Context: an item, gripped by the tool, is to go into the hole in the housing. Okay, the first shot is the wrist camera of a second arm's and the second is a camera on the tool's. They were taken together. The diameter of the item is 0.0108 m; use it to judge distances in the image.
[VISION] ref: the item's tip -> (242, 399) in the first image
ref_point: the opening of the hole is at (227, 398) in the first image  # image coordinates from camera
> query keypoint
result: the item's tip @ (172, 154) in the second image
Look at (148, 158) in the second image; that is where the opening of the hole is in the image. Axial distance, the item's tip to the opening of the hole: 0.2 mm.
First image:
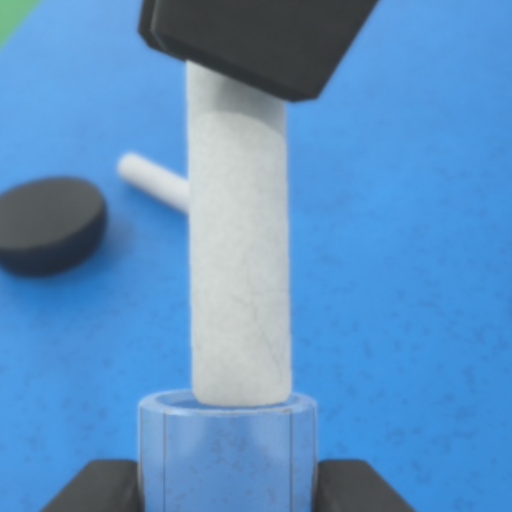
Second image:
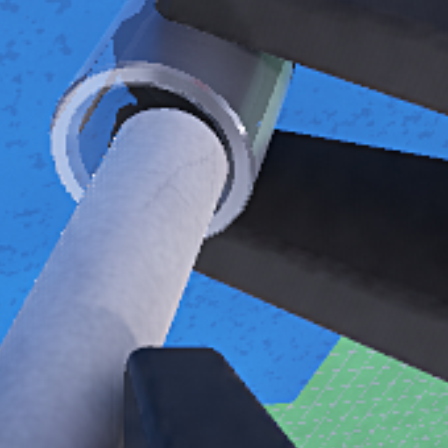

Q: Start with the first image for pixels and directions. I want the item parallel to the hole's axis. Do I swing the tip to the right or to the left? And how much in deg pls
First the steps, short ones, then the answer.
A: Tip at (242, 399)
30 mm back along its center line: (236, 123)
If it were straight, that would be at (242, 123)
The difference has a component of 5.3 px to the left
At about 9.14 px/mm, that's 5.3 / 9.14 = 0.6 mm
Its rear end leans asin(0.6 / 30) = 1° that way, so its tip points to the right
Answer: Left, 1°

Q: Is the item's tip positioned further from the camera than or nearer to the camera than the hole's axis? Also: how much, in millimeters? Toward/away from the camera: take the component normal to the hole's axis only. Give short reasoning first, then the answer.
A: The first image: tip at (242, 399), hole at (227, 398)
The second image: tip at (172, 154), hole at (148, 158)
Let g be the gap along the axis, d the offset away from the first image's camera, and s the offset to the right in the first image
s ≈ 1.6 mm
In the first image it looks 0.0 mm out along the axis: 0.99 g + 0.14 d = 0.0
In the second image it looks 1.8 mm across the axis (right is positive): -0.99 d - 0.13 s = 1.8
Solving: g = 0.3 mm, d = -2.0 mm
Answer: Nearer, 2.0 mm

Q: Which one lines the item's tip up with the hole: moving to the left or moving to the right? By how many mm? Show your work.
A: Tip at (242, 399), hole at (227, 398)
Gap along the axis ≈ 0.2 mm
Pushed straight in, it lands at (242, 401)
Its miss has a component of 14.3 px to the right
Scale that way ≈ 9.08 px/mm
Offset = 14.3 / 9.08 = 1.6 mm
Answer: Left, 1.6 mm
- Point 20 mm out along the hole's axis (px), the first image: (227, 219)
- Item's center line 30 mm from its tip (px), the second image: (69, 375)
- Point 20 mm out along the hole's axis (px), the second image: (82, 287)
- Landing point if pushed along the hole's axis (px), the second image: (172, 152)

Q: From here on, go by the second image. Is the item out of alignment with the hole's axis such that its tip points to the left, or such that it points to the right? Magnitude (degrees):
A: 0°

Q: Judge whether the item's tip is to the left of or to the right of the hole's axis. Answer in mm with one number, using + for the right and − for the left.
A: 1.8
